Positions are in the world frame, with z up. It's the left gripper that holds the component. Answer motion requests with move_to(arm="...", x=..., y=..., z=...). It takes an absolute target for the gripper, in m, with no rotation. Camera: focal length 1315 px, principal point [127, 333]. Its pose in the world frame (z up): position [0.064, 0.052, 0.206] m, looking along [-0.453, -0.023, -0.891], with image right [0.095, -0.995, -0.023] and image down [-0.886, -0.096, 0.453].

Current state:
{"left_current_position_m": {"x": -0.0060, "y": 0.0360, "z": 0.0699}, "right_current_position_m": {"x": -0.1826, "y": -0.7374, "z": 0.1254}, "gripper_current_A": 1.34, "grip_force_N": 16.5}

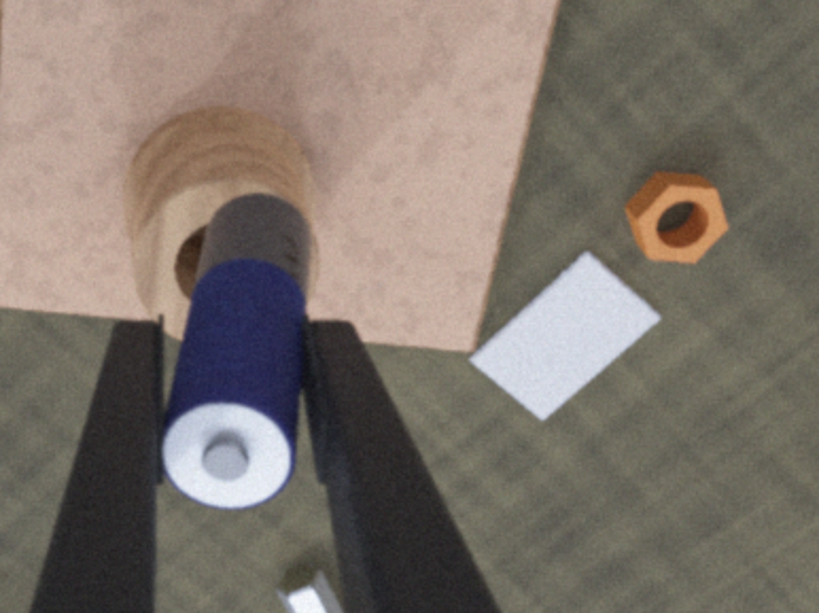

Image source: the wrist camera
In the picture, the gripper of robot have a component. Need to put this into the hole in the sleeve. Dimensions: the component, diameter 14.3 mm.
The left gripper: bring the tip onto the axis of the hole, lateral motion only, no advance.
move_to(arm="left", x=-0.0141, y=0.0390, z=0.0699)

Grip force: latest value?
16.5 N
